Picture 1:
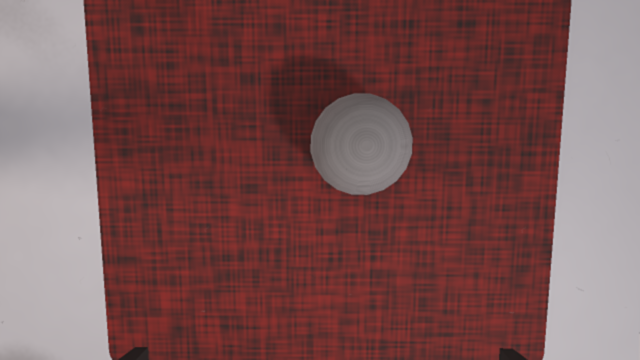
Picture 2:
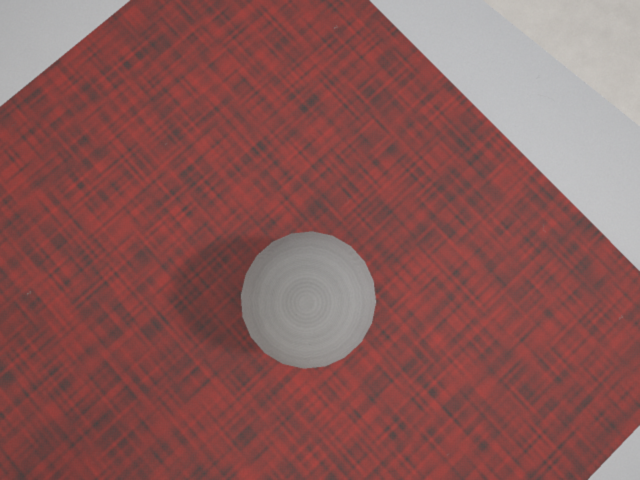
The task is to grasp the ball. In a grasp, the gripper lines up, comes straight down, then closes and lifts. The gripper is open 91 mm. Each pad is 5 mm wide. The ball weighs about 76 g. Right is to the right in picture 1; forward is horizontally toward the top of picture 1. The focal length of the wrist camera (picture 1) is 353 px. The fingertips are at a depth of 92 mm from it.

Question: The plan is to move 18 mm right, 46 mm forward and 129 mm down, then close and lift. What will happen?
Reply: It's held firmly, and lifts cleanly.

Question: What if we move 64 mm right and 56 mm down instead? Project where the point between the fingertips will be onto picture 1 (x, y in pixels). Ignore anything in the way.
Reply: (476, 275)
